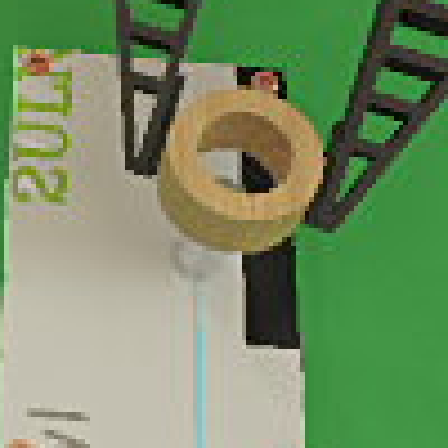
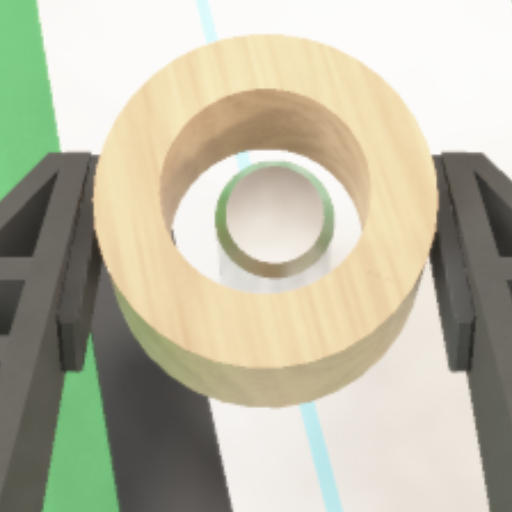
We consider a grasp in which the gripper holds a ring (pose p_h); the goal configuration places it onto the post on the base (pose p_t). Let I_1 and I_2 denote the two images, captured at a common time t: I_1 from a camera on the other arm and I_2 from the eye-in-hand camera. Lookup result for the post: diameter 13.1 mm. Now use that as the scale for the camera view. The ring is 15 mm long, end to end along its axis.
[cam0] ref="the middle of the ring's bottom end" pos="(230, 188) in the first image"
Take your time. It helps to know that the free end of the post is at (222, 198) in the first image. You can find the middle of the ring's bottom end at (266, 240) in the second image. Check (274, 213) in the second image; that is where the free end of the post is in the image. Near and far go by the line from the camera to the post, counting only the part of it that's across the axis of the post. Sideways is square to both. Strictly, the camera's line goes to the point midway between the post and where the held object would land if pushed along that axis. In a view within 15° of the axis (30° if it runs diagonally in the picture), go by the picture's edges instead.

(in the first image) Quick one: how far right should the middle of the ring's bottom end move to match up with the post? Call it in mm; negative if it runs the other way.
-1
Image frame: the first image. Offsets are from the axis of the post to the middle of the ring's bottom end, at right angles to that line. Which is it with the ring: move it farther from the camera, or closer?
Move it closer to the camera, 3 mm.
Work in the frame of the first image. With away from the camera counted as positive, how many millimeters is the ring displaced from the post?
3 mm
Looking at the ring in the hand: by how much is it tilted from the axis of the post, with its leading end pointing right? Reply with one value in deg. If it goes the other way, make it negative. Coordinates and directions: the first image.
0
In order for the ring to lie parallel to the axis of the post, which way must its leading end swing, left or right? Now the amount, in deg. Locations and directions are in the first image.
0°
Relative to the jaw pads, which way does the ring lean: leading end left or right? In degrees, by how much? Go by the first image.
0°
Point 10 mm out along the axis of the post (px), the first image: (232, 175)
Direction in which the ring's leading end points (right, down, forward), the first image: [-0.04, 0.49, 0.87]
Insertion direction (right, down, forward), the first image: [-0.03, 0.49, 0.87]
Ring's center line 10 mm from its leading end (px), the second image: (265, 204)
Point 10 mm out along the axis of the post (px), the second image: (275, 177)
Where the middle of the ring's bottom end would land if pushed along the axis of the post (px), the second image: (266, 241)
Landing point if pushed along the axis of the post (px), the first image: (229, 189)
